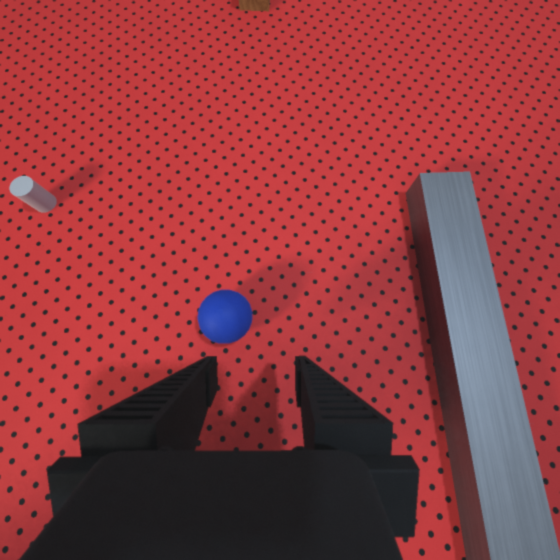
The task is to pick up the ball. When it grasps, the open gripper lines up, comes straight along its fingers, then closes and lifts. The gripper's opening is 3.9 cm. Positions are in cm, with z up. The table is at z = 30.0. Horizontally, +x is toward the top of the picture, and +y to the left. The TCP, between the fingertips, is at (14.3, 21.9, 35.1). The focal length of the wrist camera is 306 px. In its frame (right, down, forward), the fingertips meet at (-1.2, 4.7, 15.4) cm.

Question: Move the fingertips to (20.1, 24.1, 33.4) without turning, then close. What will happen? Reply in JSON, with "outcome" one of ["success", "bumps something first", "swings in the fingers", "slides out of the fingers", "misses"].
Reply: {"outcome": "misses"}

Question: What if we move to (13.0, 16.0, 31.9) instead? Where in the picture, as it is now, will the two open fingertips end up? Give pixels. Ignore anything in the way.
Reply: (325, 395) and (391, 395)

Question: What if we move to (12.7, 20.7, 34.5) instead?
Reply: (241, 405) and (318, 404)

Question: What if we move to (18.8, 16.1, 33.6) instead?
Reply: (324, 293) and (390, 293)

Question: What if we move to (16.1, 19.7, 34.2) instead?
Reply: (262, 339) and (333, 338)
